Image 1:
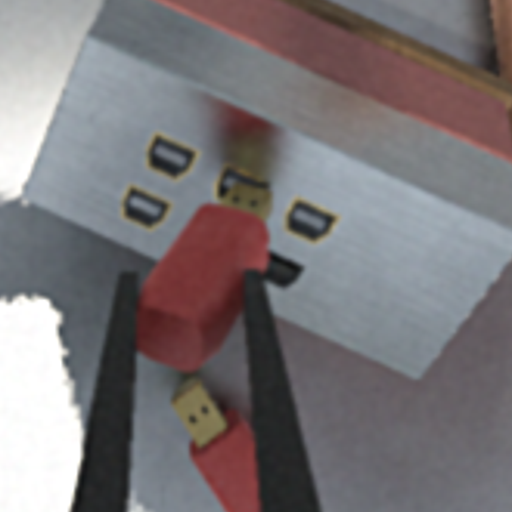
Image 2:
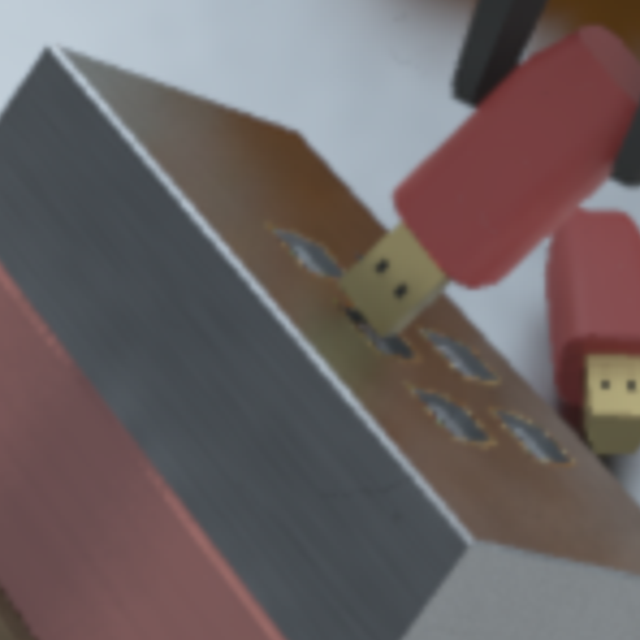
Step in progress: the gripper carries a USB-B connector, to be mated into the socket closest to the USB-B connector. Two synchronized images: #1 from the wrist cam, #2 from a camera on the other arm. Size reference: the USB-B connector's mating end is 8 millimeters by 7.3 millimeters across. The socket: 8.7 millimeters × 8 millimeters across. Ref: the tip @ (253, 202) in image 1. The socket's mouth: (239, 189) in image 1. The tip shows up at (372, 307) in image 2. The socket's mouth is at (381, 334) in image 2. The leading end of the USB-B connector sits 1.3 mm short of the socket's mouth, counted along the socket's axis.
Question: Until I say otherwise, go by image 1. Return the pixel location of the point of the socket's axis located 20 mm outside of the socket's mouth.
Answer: (223, 260)

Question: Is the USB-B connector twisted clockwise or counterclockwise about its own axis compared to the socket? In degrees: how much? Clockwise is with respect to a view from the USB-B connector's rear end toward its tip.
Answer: Counterclockwise, 22°

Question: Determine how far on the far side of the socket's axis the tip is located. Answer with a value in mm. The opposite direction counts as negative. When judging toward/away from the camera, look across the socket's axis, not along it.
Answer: 1

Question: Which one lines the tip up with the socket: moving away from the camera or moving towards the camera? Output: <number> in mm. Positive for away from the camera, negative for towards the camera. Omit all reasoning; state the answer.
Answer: -1

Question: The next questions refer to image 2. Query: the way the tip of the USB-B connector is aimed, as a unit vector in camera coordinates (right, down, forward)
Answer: [-0.68, 0.67, 0.30]

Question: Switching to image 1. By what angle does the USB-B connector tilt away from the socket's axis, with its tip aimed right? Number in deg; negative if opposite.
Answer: 13

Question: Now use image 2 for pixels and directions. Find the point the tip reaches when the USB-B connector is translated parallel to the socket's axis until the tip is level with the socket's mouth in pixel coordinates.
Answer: (366, 316)

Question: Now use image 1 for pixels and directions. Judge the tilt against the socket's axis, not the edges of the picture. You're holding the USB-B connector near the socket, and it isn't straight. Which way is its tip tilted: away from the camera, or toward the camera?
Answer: away

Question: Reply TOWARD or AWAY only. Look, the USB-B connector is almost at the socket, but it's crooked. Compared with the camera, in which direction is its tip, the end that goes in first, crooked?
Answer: AWAY

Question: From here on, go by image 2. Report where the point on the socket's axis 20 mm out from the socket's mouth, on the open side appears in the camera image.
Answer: (482, 191)

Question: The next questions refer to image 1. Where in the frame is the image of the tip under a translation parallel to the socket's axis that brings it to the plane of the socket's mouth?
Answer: (254, 198)

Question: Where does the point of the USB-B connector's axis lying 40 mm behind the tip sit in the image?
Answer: (170, 334)
